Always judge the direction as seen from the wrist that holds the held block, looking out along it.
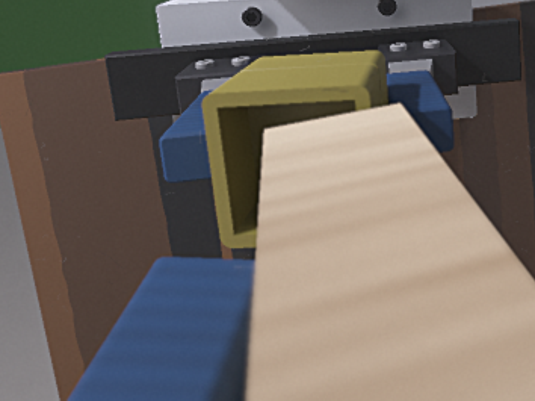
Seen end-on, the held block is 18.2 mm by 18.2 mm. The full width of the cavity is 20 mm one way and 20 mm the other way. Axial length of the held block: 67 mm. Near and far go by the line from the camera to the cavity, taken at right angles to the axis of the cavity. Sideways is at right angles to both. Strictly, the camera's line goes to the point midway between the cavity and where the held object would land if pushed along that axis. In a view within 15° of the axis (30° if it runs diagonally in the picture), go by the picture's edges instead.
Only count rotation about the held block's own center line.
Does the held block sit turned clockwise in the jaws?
No
